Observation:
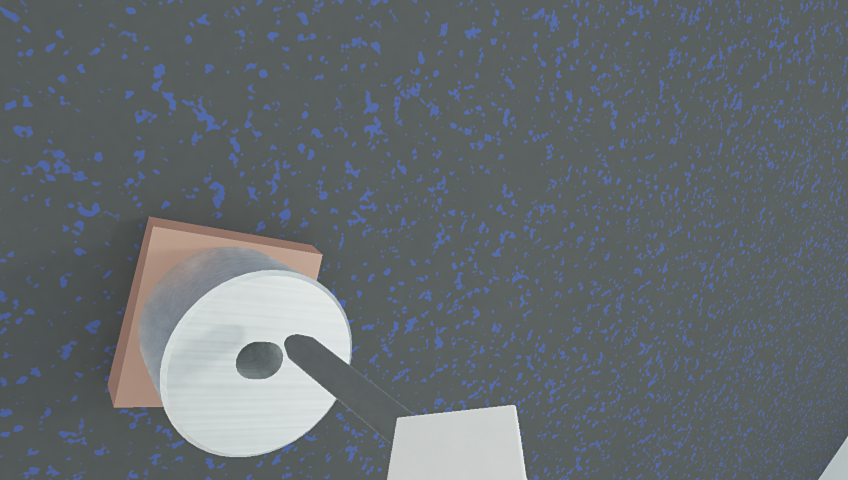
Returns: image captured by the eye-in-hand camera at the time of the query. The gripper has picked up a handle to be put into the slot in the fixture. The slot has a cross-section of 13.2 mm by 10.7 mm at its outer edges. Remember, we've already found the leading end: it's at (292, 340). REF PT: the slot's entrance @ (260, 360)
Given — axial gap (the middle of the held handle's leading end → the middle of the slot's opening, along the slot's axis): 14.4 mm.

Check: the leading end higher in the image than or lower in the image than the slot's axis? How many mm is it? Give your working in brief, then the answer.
Leading end at (292, 340), slot at (260, 360)
Gap along the axis ≈ 14.4 mm
Pushed straight in, it lands at (273, 324)
Its miss has a component of 32.4 px toward the top of the picture
Scale that way ≈ 3.44 px/mm
Offset = 32.4 / 3.44 = 9.4 mm
=> 9.4 mm higher
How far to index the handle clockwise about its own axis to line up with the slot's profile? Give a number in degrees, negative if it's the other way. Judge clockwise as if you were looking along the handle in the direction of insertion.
6
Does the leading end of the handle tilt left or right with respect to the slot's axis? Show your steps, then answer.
Leading end at (292, 340)
30 mm back along its center line: (371, 404)
If it were straight, that would be at (344, 384)
The difference has a component of 31.5 px right
At about 4.32 px/mm, that's 31.5 / 4.32 = 7.3 mm
Its rear end leans asin(7.3 / 30) = 14° that way, so its leading end points left
=> left
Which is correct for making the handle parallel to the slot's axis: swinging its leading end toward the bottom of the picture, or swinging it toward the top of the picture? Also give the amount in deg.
14° down
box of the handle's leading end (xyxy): [283, 333, 300, 347]
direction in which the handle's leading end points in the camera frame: [-0.73, -0.36, 0.58]
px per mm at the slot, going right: 3.7
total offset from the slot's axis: 10.3 mm
